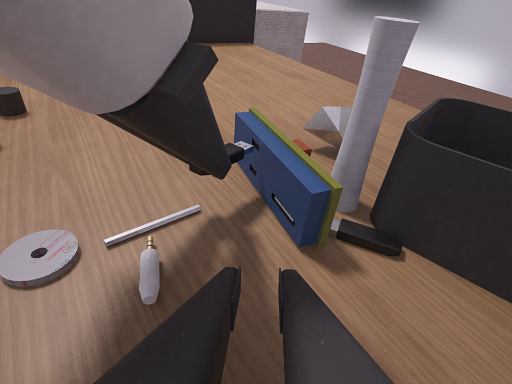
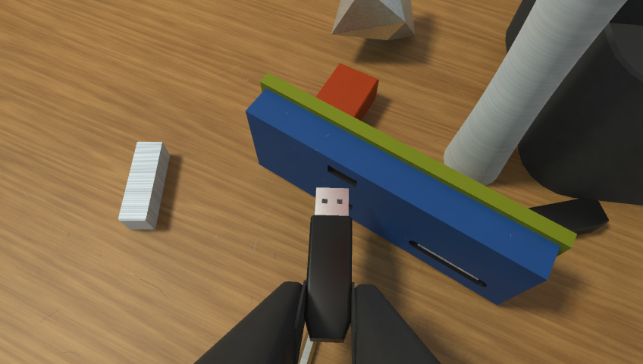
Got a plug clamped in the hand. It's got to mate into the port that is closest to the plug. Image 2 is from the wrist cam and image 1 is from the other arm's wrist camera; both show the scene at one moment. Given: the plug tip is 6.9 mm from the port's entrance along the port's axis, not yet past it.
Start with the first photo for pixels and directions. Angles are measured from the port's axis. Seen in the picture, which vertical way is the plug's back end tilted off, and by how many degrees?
Down, 11°

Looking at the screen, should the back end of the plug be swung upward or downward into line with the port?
upward

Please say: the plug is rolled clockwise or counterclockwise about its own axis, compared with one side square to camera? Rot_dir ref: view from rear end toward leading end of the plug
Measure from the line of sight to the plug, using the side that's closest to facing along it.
Clockwise

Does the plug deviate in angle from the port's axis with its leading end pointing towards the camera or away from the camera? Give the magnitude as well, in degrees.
28° away

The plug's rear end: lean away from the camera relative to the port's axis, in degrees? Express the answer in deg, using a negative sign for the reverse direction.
-28
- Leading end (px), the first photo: [247, 146]
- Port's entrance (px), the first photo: [255, 145]
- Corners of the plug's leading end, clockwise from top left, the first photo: [240, 140], [253, 145], [253, 151], [240, 146]
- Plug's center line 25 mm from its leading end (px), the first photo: [224, 156]
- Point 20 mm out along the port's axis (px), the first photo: [229, 148]
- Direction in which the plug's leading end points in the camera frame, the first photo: [0.58, -0.37, 0.73]
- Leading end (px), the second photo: [332, 190]
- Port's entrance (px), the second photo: [341, 176]
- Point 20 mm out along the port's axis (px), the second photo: [312, 218]
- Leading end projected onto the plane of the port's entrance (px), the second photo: [342, 176]
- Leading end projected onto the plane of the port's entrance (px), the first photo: [255, 145]
